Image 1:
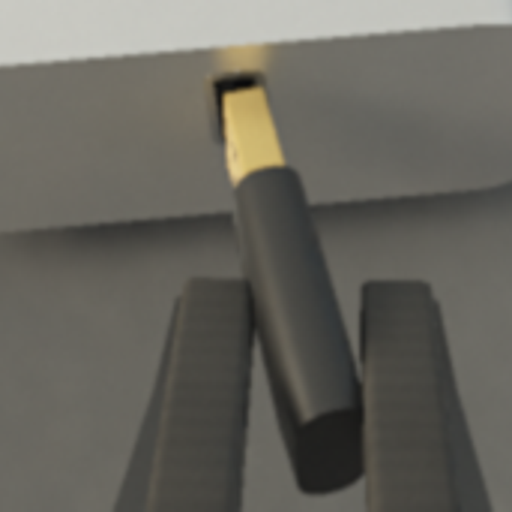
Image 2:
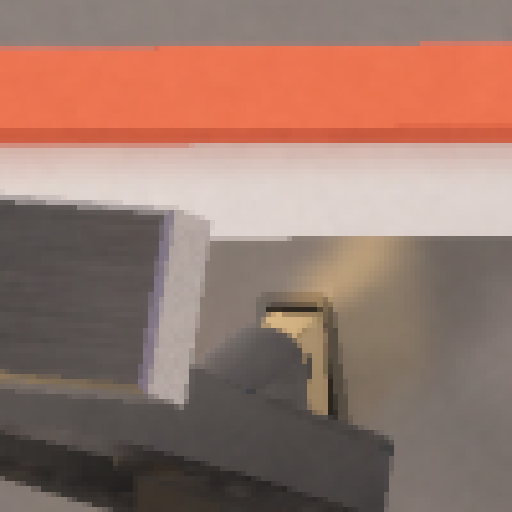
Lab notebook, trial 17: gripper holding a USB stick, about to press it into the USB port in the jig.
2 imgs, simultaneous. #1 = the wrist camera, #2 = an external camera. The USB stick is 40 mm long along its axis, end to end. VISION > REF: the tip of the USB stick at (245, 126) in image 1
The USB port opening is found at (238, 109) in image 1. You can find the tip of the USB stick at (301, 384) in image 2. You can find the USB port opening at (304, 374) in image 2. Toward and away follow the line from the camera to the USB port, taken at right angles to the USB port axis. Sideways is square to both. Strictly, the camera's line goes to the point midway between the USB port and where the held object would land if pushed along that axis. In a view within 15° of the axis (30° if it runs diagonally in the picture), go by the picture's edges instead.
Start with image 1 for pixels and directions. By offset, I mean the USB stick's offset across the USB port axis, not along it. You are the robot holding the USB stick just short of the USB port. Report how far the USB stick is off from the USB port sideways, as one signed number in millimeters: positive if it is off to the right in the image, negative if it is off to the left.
+0.7 mm
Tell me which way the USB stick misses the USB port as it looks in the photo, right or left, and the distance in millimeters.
Right, 0.7 millimeters
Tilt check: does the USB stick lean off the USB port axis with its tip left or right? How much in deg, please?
left, 9.7 degrees
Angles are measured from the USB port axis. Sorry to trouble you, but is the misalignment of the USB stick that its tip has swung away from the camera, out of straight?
Yes
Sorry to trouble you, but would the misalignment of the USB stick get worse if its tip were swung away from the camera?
Yes
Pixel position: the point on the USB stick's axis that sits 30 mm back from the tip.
(306, 358)
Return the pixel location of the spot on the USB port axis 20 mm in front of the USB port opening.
(244, 271)
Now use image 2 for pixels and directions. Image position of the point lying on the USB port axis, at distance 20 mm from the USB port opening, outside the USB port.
(207, 460)
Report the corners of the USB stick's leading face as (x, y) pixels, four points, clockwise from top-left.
(270, 312), (323, 313), (331, 454), (278, 454)
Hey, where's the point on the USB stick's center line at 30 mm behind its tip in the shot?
(210, 467)
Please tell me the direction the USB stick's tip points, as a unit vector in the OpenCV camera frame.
[0.14, -0.26, 0.96]
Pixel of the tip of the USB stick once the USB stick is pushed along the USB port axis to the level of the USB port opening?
(312, 373)
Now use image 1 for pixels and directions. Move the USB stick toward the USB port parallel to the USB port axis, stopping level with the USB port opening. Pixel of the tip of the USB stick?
(244, 108)
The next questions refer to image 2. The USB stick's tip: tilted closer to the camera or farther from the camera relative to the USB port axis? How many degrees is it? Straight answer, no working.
farther, 12.6 degrees
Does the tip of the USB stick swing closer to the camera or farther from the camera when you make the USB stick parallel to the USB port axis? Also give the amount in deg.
closer, 12.6 degrees
